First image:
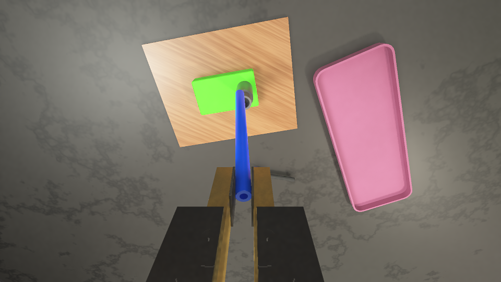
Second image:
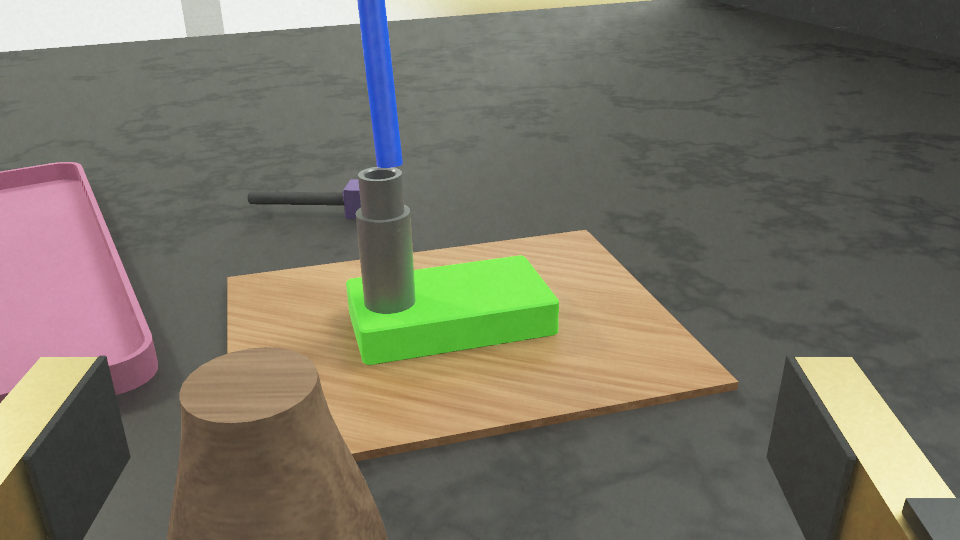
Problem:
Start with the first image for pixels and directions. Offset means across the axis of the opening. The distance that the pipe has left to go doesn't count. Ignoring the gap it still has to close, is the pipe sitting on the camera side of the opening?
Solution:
Yes
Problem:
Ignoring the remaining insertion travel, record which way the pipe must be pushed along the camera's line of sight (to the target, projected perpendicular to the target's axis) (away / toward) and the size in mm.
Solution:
Away, 11.2 mm
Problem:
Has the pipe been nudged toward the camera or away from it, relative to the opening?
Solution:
Toward it
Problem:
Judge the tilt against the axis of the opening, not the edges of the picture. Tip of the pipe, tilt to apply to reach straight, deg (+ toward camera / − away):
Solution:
-5°
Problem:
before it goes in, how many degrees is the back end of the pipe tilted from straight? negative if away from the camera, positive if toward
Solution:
-5°
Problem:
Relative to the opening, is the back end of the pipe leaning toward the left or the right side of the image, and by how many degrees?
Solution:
Toward the right side, 3 degrees
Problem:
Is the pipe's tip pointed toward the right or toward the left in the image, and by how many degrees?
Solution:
Toward the left, 3°
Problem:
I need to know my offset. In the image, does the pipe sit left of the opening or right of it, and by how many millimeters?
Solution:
Left of it, 4.8 mm
